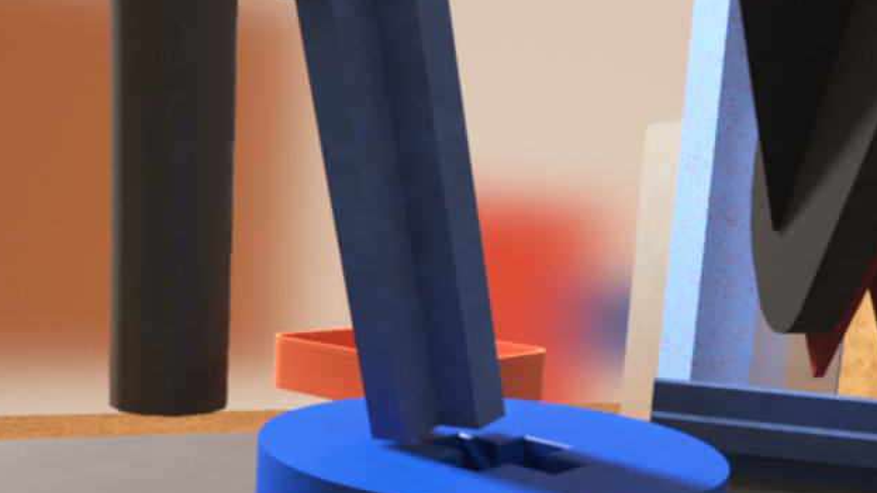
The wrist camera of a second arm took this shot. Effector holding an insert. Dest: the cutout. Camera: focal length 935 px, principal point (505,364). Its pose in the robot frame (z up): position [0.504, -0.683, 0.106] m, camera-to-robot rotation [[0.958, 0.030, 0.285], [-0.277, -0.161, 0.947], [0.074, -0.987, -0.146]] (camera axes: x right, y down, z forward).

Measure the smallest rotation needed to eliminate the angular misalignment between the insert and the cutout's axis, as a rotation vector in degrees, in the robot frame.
[-3, 13, 0]
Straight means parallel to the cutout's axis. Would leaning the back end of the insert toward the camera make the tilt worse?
Yes
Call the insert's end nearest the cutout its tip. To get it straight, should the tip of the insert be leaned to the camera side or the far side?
Lean it 6° to the camera side.
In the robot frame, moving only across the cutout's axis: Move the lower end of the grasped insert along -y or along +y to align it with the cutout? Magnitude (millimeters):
-y, 16.0 mm
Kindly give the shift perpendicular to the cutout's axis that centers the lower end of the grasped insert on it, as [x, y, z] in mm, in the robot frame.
[15.8, -16.0, 0.0]
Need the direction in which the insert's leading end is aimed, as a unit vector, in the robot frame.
[0.22, 0.05, -0.97]
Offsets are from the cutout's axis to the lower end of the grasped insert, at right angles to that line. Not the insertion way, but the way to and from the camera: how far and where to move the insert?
11.4 mm closer to the camera
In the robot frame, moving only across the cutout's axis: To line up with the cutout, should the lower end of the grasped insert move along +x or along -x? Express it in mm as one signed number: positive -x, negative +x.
-15.8
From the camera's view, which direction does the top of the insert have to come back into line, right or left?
Right
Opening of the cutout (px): (503,452)
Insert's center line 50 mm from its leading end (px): (409,243)
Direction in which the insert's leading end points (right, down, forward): [0.13, 0.96, 0.25]
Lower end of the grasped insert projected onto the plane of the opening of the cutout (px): (435,438)
